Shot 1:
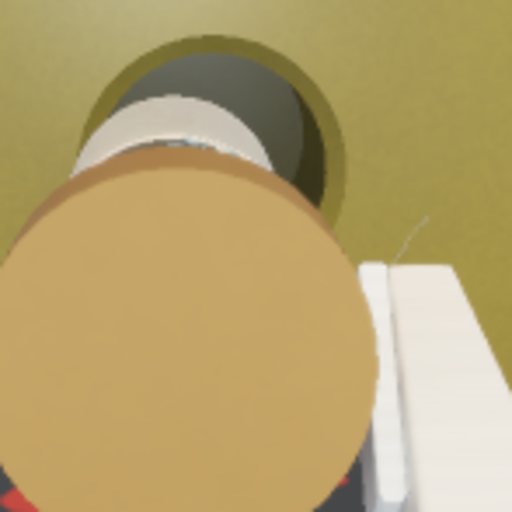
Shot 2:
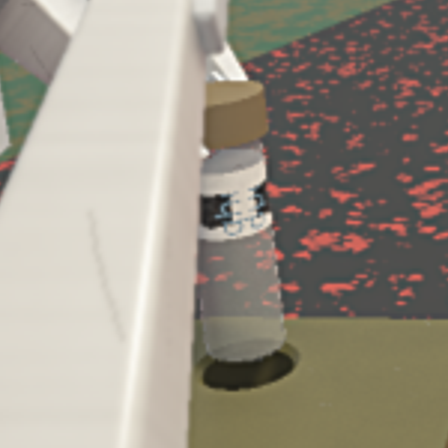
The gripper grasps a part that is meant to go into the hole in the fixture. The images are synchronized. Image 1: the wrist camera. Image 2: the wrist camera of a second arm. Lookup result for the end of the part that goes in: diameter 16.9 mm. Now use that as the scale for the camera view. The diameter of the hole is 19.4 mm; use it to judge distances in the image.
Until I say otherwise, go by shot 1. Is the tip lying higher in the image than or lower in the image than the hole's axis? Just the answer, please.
Lower
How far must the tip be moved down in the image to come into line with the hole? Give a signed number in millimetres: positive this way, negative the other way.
-1.7
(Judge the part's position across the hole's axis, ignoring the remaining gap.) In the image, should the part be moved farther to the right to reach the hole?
Yes
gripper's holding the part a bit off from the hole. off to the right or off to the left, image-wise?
to the left
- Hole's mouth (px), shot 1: (211, 175)
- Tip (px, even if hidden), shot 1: (172, 200)
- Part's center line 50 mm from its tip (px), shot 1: (175, 346)
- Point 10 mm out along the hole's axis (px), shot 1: (215, 194)
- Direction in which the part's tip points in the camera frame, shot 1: [0.02, -0.33, 0.94]
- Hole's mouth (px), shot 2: (247, 363)
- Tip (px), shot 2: (246, 346)
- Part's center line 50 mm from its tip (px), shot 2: (217, 119)
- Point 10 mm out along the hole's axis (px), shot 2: (241, 319)
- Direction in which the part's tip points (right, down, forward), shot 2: [0.10, 0.98, 0.19]
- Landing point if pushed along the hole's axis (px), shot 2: (247, 355)
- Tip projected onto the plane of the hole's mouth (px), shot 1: (172, 196)
